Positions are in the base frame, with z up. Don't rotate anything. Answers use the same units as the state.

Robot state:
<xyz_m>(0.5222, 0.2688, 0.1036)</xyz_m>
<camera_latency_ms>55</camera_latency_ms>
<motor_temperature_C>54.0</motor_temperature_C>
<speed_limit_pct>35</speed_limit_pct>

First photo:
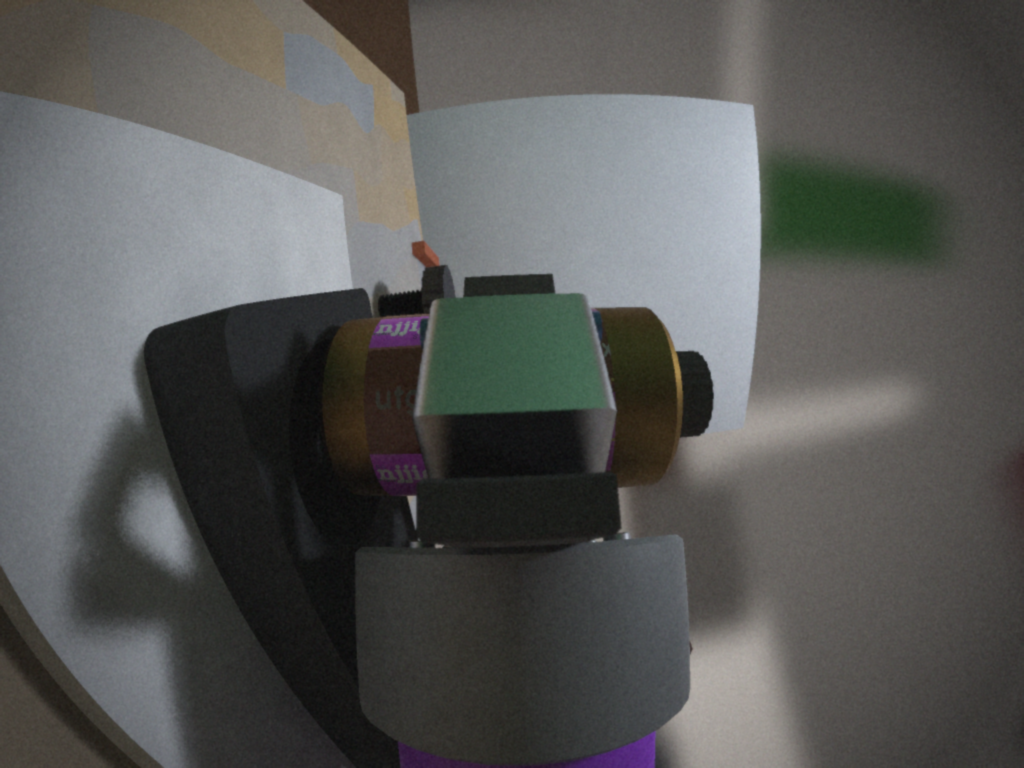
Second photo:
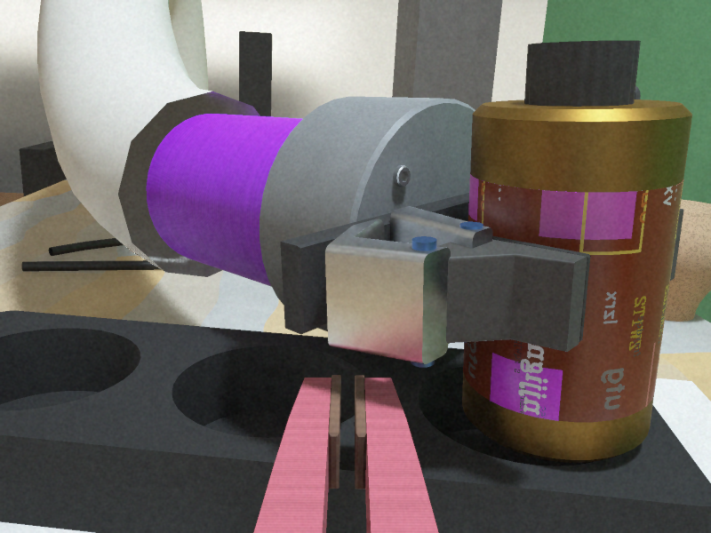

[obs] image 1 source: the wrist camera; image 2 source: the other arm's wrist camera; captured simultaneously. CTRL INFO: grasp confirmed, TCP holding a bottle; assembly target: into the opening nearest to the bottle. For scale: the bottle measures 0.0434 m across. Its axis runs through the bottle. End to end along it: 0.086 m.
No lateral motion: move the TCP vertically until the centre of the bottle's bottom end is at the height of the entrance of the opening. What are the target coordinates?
(0.5222, 0.2688, 0.1020)
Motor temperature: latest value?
54.0 C
